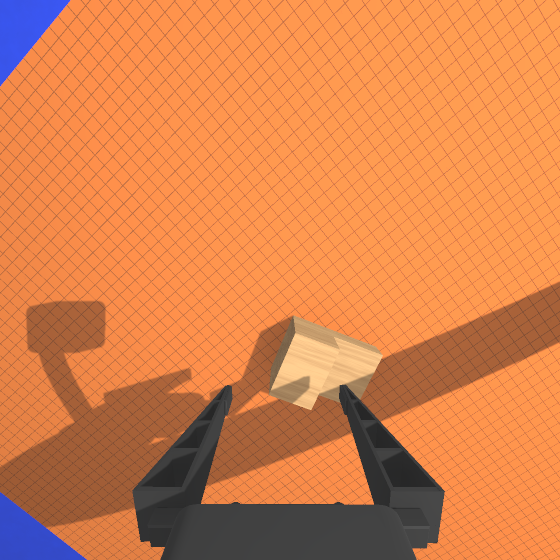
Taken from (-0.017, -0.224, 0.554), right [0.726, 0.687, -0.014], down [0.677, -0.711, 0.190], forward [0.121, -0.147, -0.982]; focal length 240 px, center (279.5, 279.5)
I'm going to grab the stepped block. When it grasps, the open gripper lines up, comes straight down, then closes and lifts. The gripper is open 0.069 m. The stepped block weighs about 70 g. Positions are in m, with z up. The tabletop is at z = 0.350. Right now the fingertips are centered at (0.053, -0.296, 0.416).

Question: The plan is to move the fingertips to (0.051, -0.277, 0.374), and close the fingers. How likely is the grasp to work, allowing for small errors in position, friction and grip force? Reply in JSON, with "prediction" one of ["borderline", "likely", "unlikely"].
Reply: {"prediction": "likely"}

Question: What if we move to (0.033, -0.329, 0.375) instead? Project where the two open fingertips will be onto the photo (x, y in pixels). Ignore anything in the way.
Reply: (198, 370) and (282, 370)

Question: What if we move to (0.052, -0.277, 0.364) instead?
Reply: (259, 337) and (341, 336)

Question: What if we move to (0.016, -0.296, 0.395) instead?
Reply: (200, 341) and (296, 341)

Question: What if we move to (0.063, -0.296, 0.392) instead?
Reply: (248, 380) and (341, 379)

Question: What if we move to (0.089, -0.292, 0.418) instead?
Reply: (277, 425) and (383, 424)

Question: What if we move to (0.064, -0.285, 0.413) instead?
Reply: (256, 390) and (362, 389)

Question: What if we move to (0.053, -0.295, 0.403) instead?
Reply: (236, 380) and (336, 379)

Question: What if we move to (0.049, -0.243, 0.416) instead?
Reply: (285, 332) and (398, 331)
